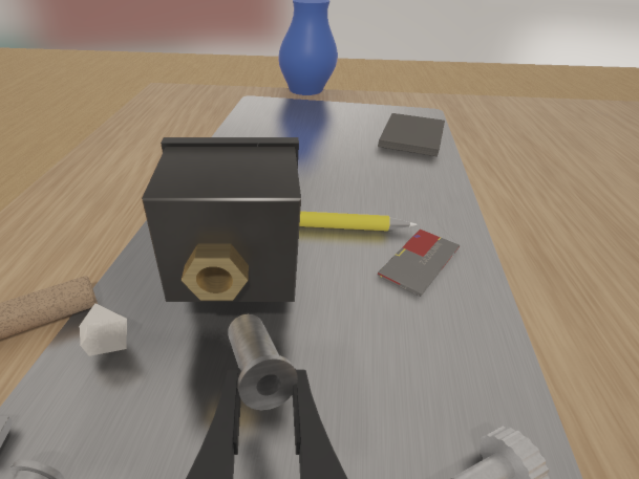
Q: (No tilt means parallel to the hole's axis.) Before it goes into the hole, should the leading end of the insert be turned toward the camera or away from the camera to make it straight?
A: toward
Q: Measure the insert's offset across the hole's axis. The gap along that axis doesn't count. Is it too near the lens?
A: No
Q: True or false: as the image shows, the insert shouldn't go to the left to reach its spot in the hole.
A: False
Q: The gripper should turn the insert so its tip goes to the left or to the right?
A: So the tip goes to the right.
